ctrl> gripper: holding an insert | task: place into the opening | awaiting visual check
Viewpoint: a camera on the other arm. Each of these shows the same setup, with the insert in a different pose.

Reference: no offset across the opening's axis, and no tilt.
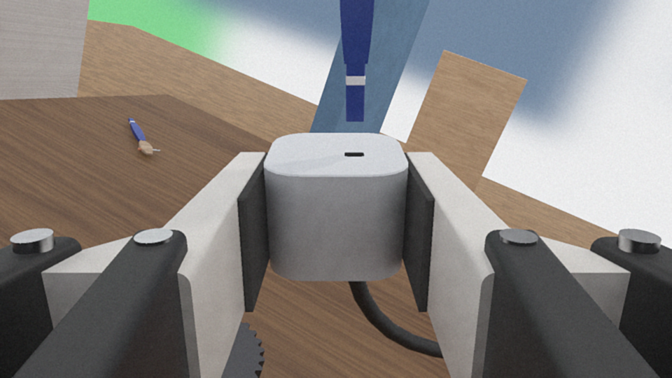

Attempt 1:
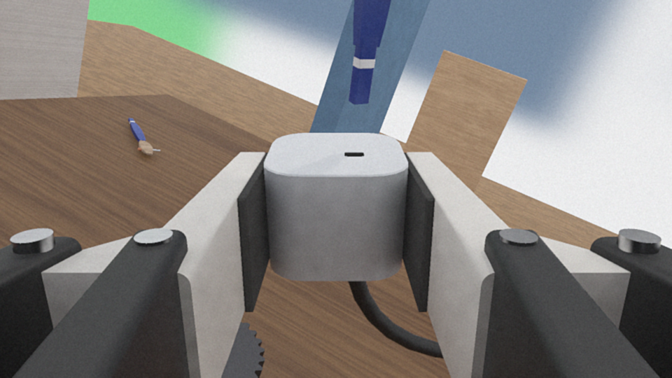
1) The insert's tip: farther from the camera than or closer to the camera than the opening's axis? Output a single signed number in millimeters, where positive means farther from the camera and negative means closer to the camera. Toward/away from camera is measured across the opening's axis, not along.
1.8
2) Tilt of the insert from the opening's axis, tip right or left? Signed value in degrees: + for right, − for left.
-7
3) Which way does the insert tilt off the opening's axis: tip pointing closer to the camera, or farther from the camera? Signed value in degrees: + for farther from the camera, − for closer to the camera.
7
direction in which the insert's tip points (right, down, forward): [-0.11, 0.87, 0.48]

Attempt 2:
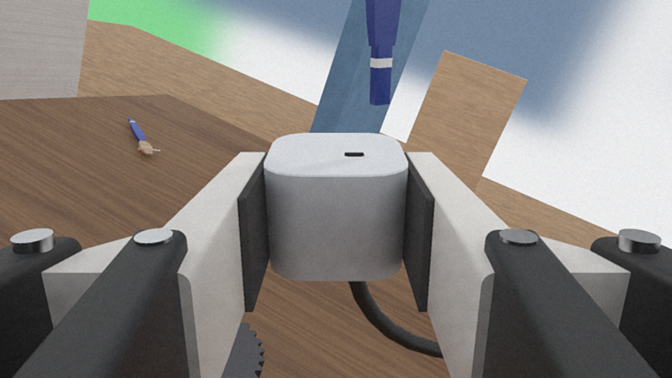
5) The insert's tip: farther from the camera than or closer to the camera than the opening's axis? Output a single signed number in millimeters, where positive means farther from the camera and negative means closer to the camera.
0.9
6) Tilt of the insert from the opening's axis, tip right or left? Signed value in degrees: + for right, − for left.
0
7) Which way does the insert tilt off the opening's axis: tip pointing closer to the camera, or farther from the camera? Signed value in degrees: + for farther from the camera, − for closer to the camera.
0
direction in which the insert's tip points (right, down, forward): [0.00, 0.93, 0.38]

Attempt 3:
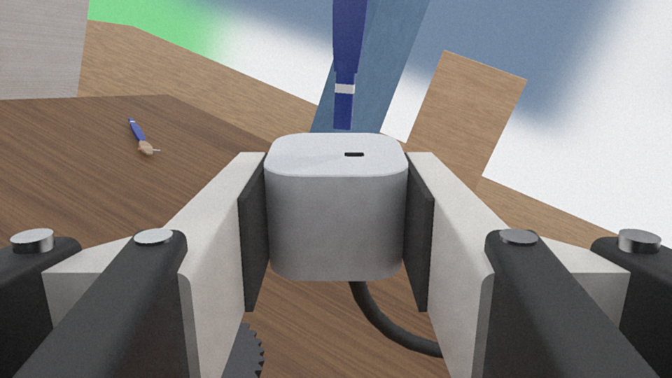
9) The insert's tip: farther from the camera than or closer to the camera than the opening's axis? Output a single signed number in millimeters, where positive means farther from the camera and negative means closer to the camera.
-0.1
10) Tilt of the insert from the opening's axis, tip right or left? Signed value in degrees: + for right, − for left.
-4
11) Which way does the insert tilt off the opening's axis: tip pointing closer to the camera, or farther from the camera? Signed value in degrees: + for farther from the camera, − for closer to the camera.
-4
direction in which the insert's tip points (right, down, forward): [-0.06, 0.95, 0.32]

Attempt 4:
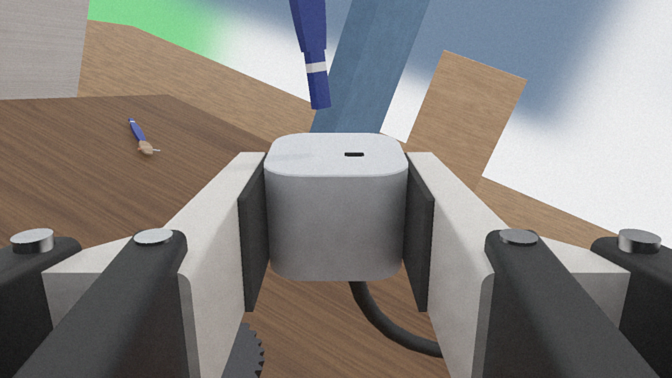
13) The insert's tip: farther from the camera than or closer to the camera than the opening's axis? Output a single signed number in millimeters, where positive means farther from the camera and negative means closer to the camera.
1.3
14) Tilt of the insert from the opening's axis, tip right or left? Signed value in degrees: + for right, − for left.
7
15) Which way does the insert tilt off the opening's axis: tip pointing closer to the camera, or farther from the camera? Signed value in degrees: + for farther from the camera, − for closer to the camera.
-5
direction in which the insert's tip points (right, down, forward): [0.13, 0.95, 0.29]

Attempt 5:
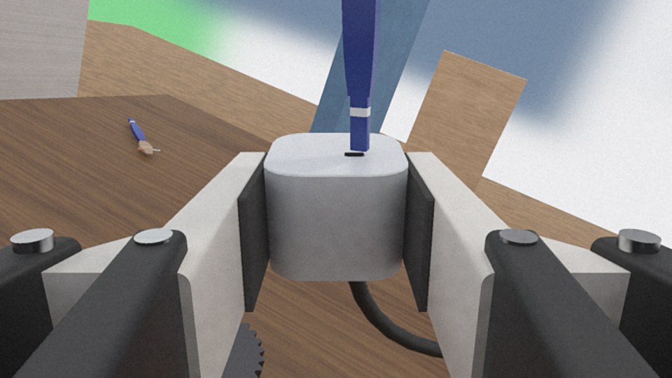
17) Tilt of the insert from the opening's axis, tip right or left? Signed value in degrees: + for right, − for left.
0
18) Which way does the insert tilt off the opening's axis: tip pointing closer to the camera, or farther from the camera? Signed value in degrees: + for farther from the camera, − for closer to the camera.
0
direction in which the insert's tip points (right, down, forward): [0.01, 0.93, 0.38]

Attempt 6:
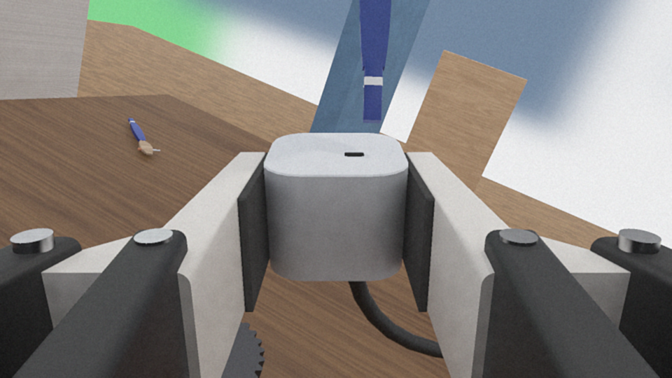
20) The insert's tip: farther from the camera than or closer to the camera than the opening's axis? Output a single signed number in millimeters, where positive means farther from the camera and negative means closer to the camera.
0.3
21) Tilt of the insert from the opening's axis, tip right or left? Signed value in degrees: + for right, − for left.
0
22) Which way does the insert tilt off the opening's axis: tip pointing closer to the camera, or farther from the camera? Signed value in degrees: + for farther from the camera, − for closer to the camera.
-29
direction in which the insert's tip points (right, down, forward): [-0.04, 0.99, -0.12]

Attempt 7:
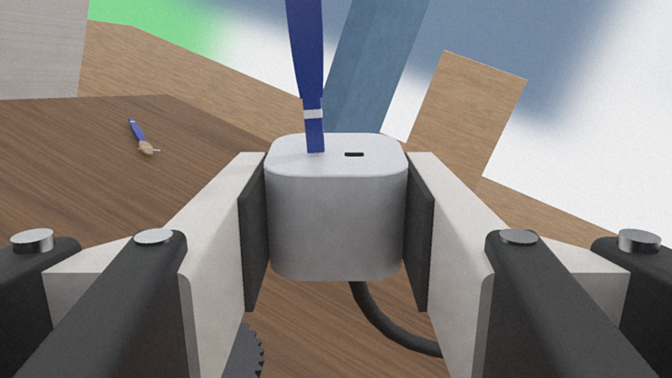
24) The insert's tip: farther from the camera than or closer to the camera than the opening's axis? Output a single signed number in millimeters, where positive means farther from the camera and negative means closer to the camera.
0.2
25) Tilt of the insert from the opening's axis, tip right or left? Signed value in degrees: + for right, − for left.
4
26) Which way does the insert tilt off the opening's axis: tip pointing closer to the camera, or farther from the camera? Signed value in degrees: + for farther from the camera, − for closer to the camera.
-2
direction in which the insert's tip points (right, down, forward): [0.07, 0.93, 0.35]
